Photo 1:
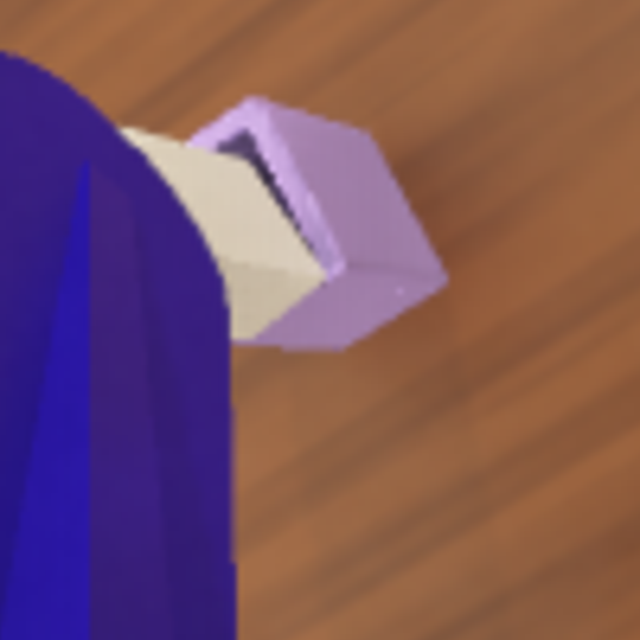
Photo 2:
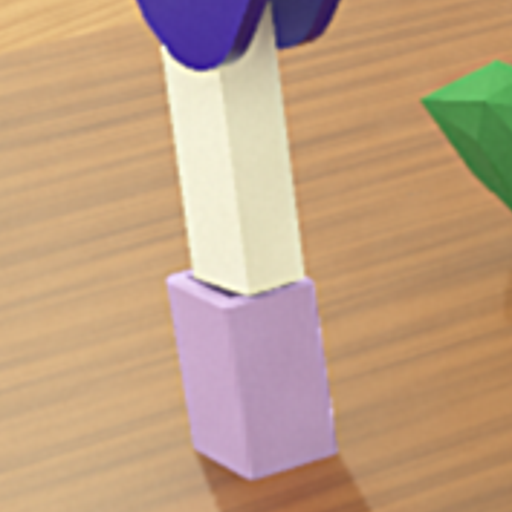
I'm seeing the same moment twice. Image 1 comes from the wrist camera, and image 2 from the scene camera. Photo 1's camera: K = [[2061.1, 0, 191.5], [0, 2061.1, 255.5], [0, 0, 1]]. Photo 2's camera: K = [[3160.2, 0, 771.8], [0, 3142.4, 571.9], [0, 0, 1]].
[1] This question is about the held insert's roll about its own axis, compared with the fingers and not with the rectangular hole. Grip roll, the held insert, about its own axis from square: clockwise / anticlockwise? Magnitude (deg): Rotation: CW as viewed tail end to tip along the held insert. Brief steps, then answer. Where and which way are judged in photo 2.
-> Across its tip, its midline runs from [221, 286] to [276, 269]
Square in the fingers, that would run from [221, 286] to [276, 269]
So it's rolled about 0°
Answer: 0°
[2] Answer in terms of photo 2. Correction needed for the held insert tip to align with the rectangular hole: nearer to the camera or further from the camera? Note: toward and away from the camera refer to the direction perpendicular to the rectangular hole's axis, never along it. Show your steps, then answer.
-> Photo 2: tip at [249, 277], rectangular hole at [239, 277]
Photo 1: tip at [248, 250], rectangular hole at [236, 220]
Let g be the gap along the axis, d the offset away from photo 2's camera, and s the offset to the right in photo 2
s ≈ 1.0 mm
In photo 2 it looks -0.1 mm out along the axis: 0.95 g + 0.31 d = -0.1
In photo 1 it looks 1.8 mm across the axis (down is positive): -0.96 d - 0.27 s = 1.8
Solving: g = 0.6 mm, d = -2.2 mm
Answer: Further
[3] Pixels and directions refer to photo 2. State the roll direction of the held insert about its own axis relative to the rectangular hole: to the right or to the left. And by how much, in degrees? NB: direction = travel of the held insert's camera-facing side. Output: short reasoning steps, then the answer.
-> Across its tip, its midline runs from [221, 286] to [276, 269]
Matched to the rectangular hole, that would run from [219, 285] to [278, 269]
So it's rolled about 7° to the right
Answer: Right, 7°
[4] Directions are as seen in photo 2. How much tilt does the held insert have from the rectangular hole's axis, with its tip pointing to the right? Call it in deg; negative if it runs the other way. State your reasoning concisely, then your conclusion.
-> Tip at [249, 277]
20 mm back along its center line: [223, 84]
If it were straight, that would be at [220, 85]
The difference has a component of 3.5 px to the right
At about 10.31 px/mm, that's 3.5 / 10.31 = 0.3 mm
Its tail end leans asin(0.3 / 20) = 1° that way, so its tip points to the left
Answer: -1
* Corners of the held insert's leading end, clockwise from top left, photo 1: [172, 224], [247, 160], [327, 277], [249, 340]
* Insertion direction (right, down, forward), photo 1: [0.46, 0.07, 0.88]
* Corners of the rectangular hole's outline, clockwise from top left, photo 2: [185, 275], [247, 258], [293, 279], [231, 297]
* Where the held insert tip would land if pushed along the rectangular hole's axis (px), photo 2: [250, 283]
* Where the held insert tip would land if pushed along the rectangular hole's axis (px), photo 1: [252, 250]
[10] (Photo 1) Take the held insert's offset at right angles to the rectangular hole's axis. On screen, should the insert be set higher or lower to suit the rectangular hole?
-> higher
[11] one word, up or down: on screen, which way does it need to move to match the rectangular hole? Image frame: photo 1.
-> up
